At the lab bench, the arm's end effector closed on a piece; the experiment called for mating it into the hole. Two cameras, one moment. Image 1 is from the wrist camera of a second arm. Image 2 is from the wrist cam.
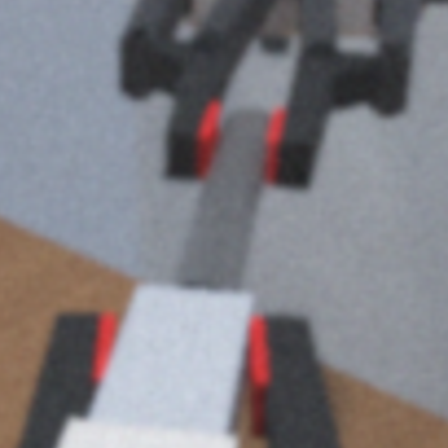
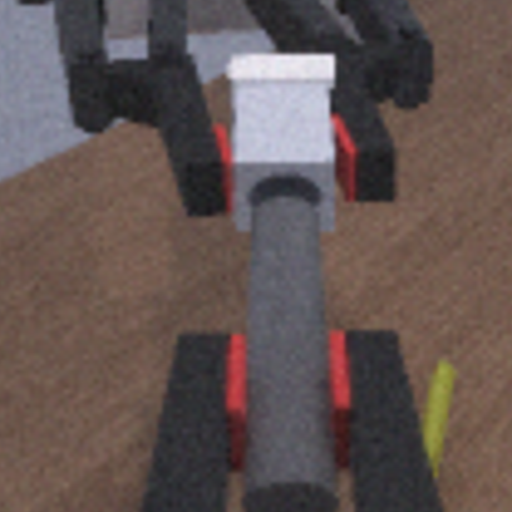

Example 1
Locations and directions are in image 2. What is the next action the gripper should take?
It's lined up and straight, so push it straight in.
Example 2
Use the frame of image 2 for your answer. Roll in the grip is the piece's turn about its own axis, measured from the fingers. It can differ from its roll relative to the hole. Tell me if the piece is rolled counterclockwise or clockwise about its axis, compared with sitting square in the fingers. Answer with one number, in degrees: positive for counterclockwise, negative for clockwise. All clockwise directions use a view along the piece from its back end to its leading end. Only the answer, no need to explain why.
0.0
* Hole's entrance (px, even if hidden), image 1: (194, 327)
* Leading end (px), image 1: (201, 302)
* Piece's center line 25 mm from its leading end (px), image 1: (222, 226)
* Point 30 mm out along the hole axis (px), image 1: (221, 231)
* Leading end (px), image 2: (285, 216)
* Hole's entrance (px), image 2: (284, 197)
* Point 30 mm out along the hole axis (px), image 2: (286, 289)
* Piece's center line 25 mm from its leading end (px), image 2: (286, 296)
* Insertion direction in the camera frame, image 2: [0.00, -0.48, 0.88]
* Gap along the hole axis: 6.9 mm
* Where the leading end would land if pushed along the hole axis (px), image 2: (284, 197)
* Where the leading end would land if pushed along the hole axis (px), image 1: (194, 327)
